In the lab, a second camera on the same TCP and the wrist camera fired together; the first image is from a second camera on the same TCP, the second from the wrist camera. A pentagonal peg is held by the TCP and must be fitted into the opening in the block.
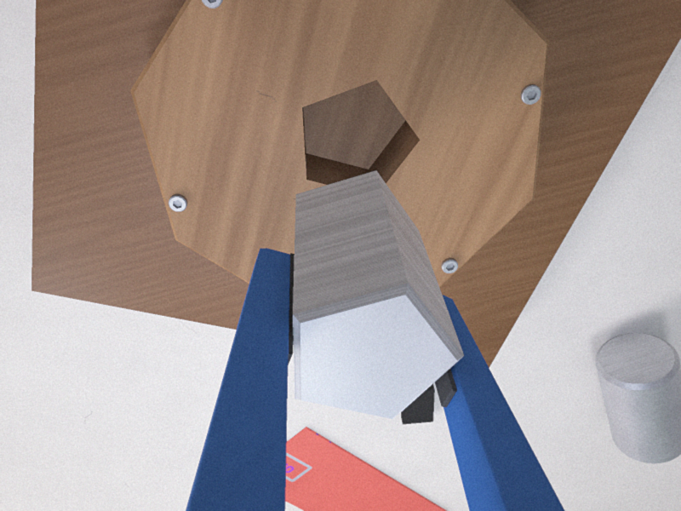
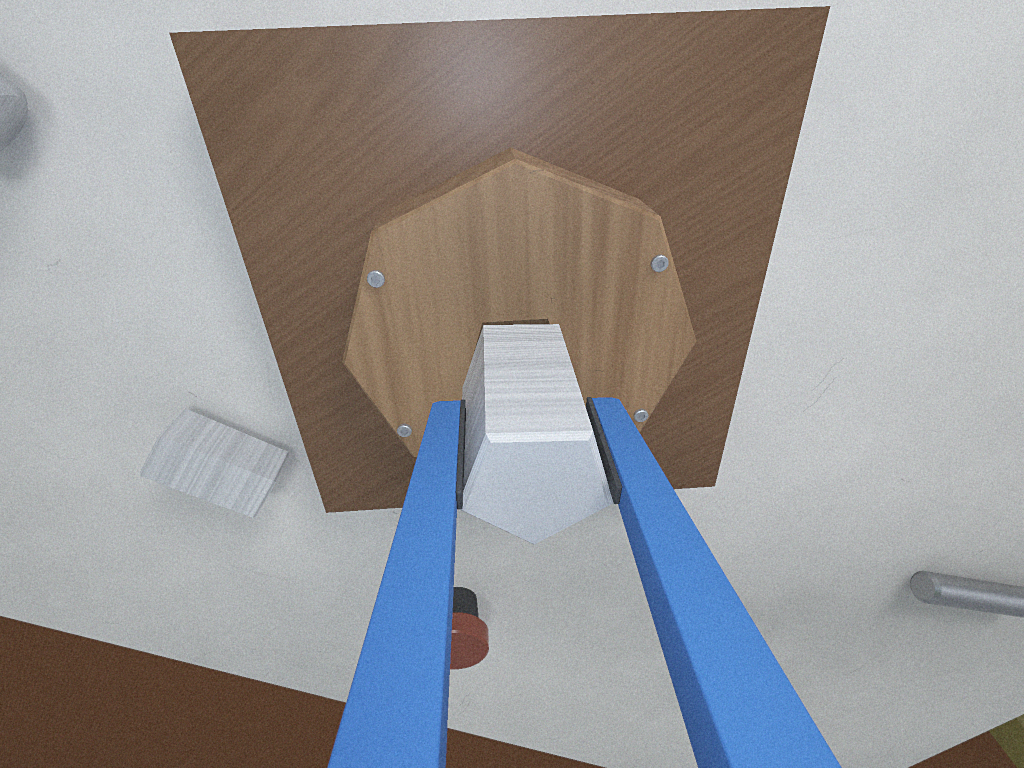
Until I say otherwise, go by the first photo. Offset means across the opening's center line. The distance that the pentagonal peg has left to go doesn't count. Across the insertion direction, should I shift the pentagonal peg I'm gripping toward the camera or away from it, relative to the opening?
I should shift it toward the camera.

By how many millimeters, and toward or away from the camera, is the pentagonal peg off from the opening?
10.9 mm away from the camera.

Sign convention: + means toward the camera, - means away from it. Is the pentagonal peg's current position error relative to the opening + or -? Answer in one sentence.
The error is -.

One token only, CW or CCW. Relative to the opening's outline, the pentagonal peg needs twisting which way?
CCW

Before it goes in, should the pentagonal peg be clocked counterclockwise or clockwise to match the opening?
counterclockwise

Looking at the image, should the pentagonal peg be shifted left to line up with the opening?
No

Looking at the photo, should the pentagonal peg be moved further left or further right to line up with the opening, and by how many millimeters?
Further right, 5.1 mm

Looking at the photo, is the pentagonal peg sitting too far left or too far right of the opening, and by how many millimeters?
Too far left, 5.1 mm
